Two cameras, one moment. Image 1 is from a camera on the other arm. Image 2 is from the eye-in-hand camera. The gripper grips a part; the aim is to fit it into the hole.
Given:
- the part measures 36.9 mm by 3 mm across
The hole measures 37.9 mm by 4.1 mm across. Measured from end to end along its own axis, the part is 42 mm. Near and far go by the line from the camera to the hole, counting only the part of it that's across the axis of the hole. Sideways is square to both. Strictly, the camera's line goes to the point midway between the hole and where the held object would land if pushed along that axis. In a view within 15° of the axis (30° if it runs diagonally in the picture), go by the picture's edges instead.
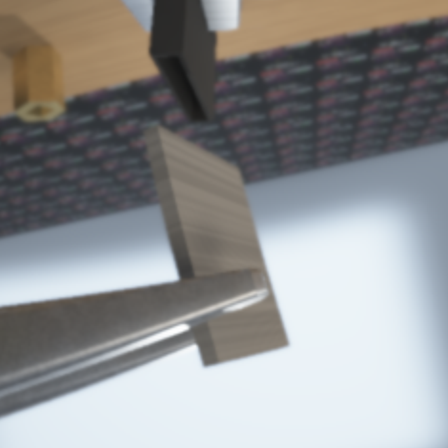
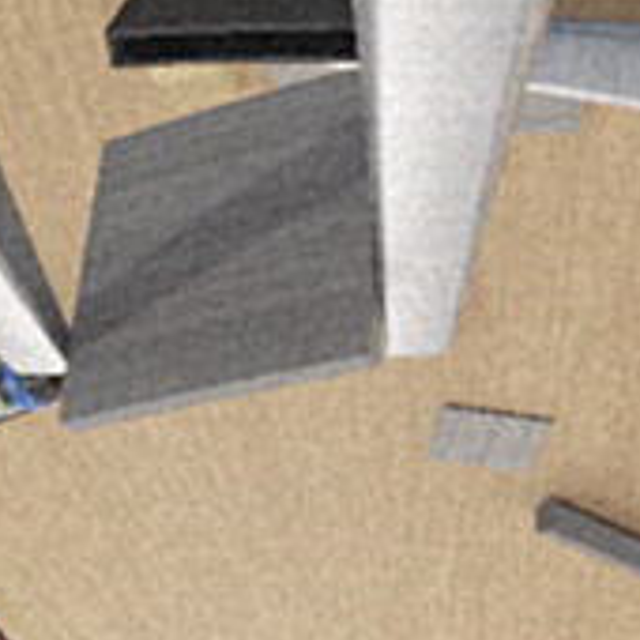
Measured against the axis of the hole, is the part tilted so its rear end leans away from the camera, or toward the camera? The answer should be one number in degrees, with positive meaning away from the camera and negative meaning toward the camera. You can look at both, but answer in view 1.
-8
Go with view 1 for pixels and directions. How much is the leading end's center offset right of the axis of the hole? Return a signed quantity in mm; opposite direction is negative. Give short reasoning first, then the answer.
Leading end at [196, 151], hole at [185, 93]
Gap along the axis ≈ 12.5 mm
Pushed straight in, it lands at [199, 92]
Its miss has a component of 13.3 px right
Scale that way ≈ 4.8 px/mm
Offset = 13.3 / 4.8 = 2.8 mm
Final answer: 2.8
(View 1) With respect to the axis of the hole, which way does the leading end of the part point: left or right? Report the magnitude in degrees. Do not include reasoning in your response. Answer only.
15 degrees left
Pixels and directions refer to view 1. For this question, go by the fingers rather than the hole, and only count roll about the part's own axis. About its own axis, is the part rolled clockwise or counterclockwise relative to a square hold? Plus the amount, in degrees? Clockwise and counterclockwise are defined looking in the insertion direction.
17 degrees counterclockwise
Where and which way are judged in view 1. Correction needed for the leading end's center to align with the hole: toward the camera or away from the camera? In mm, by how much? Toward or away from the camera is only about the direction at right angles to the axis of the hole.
0.6 mm away
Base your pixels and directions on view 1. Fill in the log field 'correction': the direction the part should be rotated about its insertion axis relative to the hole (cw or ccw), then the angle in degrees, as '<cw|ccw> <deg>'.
cw 17
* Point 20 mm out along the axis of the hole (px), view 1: [181, 187]
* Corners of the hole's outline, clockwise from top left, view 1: [155, 57], [178, 56], [208, 120], [191, 120]
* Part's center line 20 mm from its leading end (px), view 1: [221, 245]
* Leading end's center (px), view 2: [238, 107]
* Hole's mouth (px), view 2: [254, 44]
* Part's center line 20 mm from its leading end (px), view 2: [225, 231]
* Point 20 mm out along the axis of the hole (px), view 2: [222, 117]
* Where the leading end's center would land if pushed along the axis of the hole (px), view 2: [256, 62]
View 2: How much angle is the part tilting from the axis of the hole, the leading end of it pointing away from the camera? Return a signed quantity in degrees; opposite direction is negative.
-13
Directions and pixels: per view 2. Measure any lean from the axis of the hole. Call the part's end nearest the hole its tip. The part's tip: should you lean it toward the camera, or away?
away
